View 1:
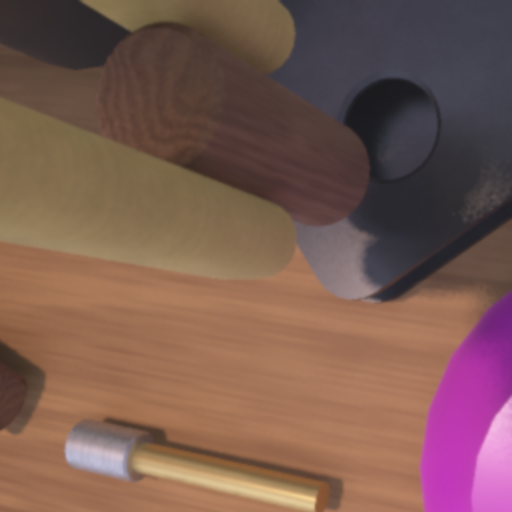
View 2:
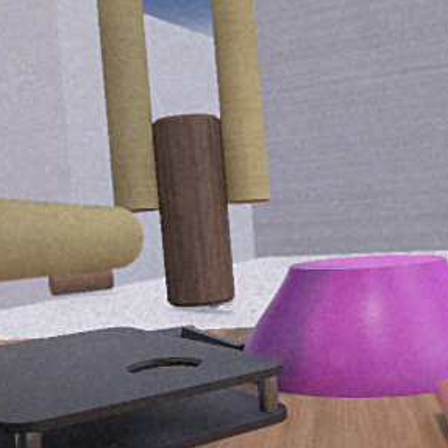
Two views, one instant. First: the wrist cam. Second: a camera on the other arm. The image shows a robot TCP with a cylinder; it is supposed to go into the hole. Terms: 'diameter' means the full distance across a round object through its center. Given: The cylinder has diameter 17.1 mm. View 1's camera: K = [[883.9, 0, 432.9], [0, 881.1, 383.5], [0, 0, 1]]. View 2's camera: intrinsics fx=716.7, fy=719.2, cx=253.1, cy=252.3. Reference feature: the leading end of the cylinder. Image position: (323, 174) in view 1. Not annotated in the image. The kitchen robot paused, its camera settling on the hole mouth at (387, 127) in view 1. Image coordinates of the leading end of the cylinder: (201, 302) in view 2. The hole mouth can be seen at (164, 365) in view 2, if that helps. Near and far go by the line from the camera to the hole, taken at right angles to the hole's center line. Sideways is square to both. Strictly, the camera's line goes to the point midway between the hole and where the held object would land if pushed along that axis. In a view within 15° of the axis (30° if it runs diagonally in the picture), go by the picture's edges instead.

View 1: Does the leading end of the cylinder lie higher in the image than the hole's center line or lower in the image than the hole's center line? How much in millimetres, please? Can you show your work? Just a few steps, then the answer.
Tip at (323, 174), hole at (387, 127)
Gap along the axis ≈ 16.1 mm
Pushed straight in, it lands at (360, 191)
Its miss has a component of 69.2 px toward the bottom of the picture
Scale that way ≈ 5.69 px/mm
Offset = 69.2 / 5.69 = 12.2 mm
So: Lower, 12.2 mm
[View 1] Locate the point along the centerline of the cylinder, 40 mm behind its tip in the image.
(182, 108)
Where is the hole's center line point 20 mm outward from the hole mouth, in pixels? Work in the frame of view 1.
(342, 96)
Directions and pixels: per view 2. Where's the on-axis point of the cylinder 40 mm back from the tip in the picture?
(187, 142)
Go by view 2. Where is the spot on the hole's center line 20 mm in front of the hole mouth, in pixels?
(158, 288)
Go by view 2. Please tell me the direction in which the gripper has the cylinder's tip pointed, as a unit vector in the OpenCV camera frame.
[0.08, 1.00, 0.06]
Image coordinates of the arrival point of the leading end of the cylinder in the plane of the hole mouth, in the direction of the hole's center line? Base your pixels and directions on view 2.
(206, 366)
